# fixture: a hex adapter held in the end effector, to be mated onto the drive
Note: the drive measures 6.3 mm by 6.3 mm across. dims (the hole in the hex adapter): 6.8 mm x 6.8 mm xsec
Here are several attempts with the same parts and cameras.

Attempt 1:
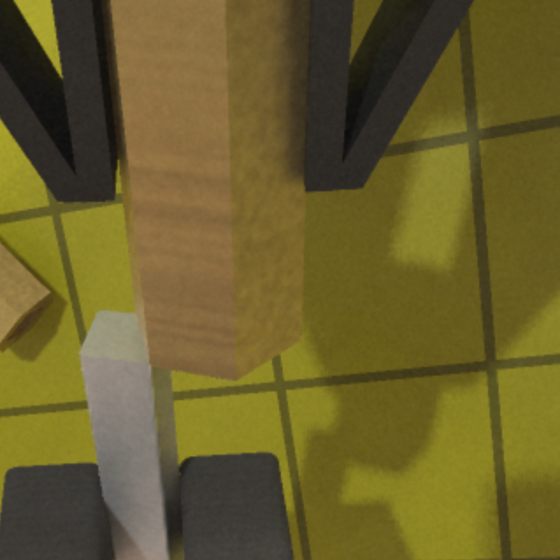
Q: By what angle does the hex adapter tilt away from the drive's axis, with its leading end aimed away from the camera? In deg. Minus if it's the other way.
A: -1
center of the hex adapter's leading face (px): (216, 329)
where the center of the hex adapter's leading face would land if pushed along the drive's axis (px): (217, 334)

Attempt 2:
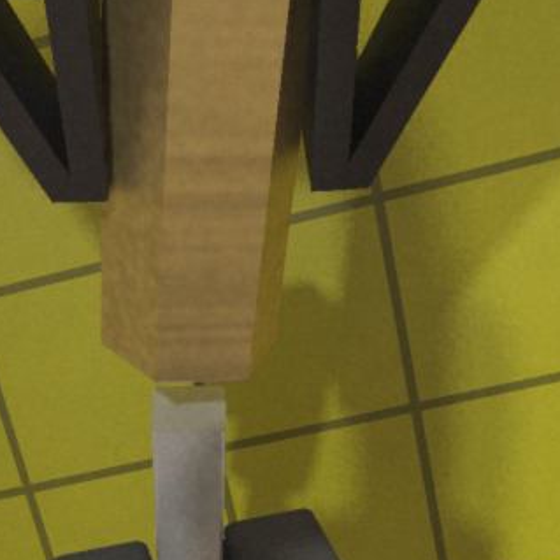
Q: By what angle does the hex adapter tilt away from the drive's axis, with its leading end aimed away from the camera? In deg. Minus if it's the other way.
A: -6
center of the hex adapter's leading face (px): (189, 343)
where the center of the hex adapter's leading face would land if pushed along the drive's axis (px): (189, 397)

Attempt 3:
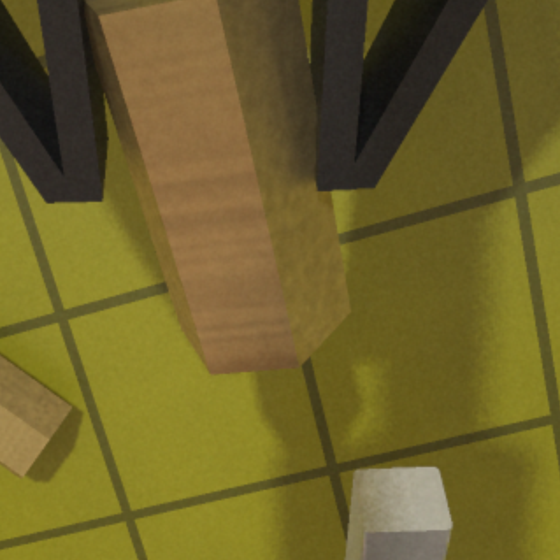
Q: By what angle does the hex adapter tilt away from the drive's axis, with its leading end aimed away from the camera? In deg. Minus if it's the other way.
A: 3
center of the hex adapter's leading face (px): (264, 322)
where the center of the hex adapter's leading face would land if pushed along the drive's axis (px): (264, 337)
